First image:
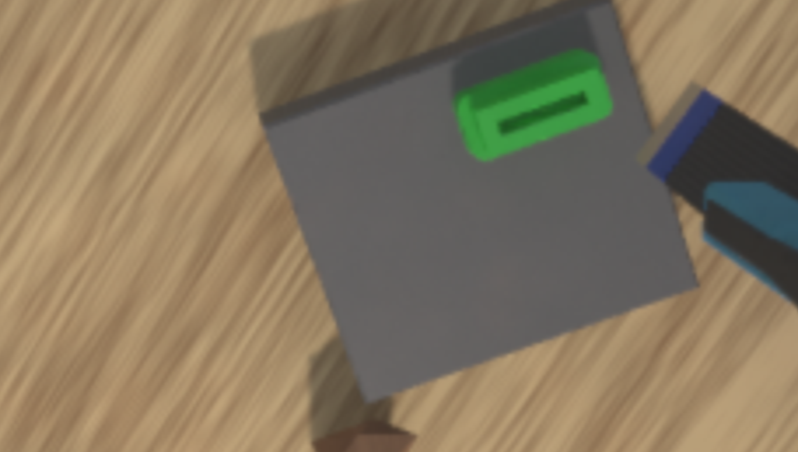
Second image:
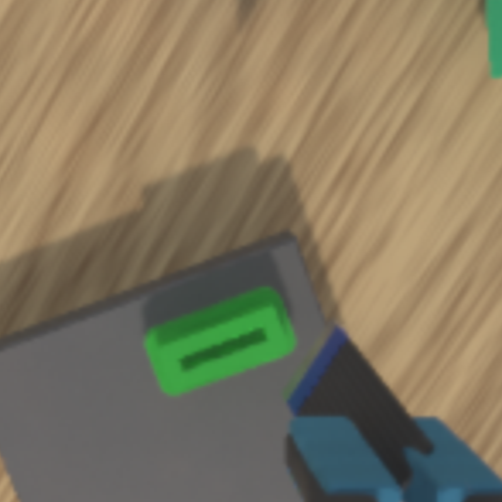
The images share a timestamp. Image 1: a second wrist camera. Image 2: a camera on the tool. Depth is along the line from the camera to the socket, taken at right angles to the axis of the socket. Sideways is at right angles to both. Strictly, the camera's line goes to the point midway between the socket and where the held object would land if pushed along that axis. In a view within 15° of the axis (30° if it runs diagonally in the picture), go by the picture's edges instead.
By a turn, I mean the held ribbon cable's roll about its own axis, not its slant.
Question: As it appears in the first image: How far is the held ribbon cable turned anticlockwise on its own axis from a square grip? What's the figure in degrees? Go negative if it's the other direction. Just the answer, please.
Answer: -30
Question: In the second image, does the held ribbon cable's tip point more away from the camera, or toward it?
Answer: away
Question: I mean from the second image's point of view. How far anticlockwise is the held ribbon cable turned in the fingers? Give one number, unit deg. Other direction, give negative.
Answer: -30
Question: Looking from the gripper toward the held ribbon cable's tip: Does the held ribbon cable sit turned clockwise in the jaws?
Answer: yes
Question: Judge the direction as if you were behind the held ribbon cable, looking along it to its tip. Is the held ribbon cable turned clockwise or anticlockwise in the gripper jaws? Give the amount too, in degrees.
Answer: clockwise, 30 deg
